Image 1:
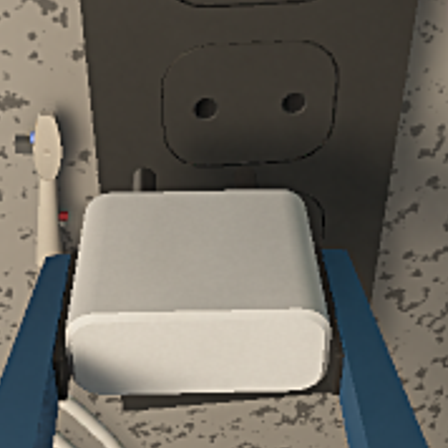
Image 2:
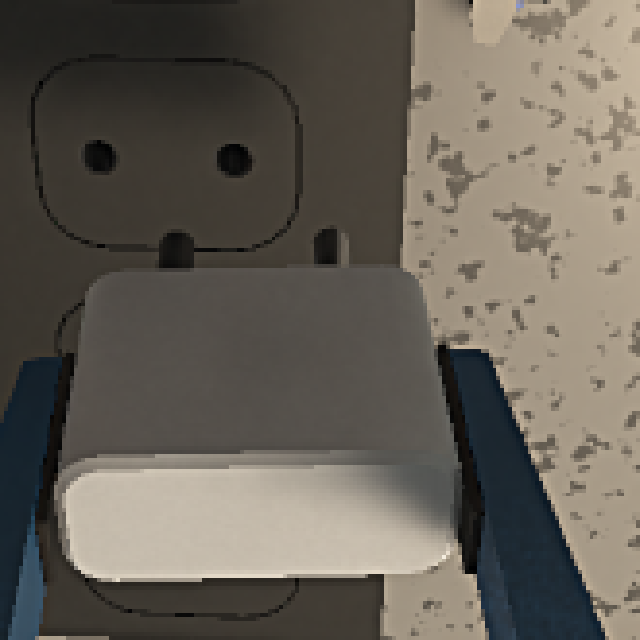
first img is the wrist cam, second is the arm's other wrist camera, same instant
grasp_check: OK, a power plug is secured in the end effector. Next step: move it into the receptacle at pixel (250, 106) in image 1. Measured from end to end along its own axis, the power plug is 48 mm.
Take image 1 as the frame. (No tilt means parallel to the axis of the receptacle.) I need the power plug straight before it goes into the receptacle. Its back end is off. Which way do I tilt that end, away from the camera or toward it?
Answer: Away from the camera.
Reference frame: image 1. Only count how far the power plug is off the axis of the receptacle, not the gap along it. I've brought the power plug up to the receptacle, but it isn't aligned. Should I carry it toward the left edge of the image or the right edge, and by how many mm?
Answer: The right edge, 14 mm
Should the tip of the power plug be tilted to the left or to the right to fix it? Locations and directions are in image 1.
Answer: The tip should be tilted to the left.
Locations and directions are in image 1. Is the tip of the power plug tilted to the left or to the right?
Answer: The tip is tilted to the right.
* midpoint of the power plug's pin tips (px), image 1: (194, 175)
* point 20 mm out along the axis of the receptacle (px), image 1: (265, 159)
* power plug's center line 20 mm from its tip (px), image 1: (196, 238)
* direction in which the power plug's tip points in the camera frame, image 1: [-0.02, -0.57, 0.82]
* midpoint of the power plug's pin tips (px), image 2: (253, 241)
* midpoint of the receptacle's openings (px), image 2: (165, 158)
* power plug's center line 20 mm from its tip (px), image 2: (255, 339)
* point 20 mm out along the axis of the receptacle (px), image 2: (144, 231)
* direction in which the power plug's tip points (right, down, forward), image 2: [-0.02, -0.57, 0.82]
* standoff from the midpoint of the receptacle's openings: 23 mm
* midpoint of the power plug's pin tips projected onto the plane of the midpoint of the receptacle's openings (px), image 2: (266, 157)
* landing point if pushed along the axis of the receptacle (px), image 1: (184, 113)
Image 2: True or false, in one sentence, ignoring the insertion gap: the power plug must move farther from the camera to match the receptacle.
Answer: True, it must move farther from the camera.
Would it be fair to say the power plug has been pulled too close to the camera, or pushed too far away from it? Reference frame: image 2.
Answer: pulled
